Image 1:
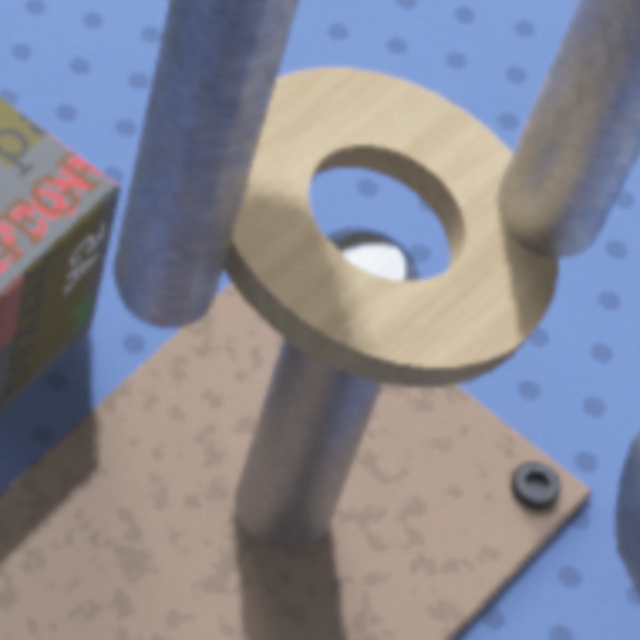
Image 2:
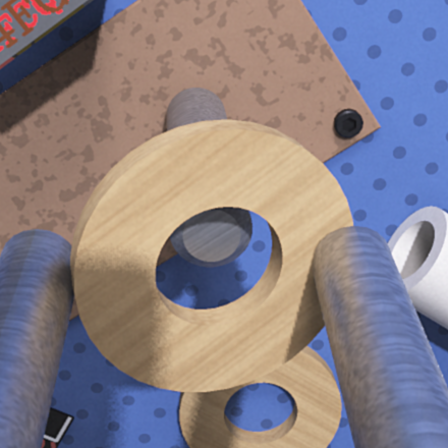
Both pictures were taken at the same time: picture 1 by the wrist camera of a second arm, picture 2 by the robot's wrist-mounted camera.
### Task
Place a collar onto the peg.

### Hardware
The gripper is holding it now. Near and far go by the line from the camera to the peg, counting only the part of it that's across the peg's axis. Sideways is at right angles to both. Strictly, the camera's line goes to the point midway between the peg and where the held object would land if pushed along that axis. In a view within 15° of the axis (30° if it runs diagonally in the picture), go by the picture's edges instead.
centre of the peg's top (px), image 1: (366, 264)
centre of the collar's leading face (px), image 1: (371, 234)
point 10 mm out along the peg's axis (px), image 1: (383, 215)
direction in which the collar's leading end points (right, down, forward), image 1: [-0.22, 0.62, 0.76]
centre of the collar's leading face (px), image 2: (211, 252)
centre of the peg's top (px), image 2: (211, 235)
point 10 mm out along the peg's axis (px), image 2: (216, 269)
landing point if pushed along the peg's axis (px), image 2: (208, 234)
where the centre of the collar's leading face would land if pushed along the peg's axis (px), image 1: (361, 263)

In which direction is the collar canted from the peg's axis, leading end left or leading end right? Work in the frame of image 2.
left

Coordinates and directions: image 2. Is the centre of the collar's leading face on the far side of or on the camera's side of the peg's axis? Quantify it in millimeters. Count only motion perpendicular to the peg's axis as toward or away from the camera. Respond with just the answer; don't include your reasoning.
0.3 mm to the camera's side
